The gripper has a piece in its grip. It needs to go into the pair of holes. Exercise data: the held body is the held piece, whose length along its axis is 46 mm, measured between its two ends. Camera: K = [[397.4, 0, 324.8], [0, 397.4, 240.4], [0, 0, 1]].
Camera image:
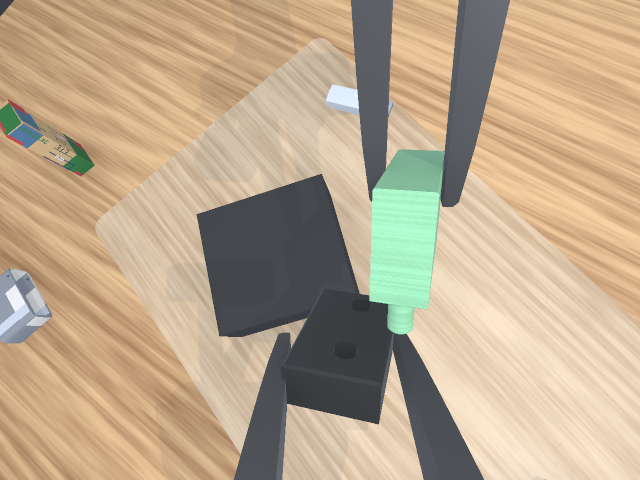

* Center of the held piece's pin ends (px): [405, 303]
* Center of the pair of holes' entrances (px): [354, 325]
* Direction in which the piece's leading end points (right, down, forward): [0.02, 0.91, 0.42]
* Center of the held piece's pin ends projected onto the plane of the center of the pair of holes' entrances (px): [402, 333]
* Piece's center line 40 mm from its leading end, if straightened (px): [416, 186]
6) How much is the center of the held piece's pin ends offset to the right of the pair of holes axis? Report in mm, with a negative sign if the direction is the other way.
+16.7
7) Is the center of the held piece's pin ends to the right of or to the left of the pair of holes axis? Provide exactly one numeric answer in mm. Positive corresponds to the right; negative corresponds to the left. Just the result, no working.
+16.7
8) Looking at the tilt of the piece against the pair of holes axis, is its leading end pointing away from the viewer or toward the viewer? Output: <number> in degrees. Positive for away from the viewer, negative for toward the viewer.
0
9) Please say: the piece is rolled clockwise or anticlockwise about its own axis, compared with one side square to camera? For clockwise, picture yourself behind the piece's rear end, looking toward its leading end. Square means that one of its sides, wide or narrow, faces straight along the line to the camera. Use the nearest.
Clockwise
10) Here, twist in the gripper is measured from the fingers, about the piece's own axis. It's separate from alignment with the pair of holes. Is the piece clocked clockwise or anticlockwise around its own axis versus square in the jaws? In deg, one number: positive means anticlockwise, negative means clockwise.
-7
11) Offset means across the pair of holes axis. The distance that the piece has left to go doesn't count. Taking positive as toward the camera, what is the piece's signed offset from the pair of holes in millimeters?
+1.6 mm
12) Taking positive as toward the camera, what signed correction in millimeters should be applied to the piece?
-1.6 mm
